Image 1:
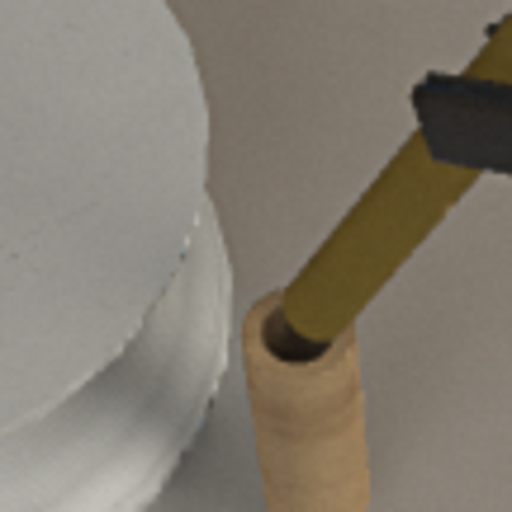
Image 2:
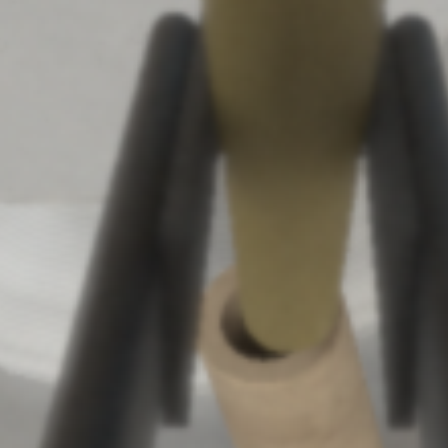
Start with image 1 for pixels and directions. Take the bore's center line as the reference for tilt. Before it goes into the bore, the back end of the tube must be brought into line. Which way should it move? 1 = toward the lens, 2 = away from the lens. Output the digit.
2

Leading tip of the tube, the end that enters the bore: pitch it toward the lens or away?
Toward the lens

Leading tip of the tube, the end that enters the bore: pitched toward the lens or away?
Away

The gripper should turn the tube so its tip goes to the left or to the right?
So the tip goes to the right.

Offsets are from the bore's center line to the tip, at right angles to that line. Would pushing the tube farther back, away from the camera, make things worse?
Yes

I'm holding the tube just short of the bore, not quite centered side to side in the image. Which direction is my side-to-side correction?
Leftward.

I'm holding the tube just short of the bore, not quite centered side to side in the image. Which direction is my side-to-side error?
Rightward.

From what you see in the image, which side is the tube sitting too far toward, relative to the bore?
The right
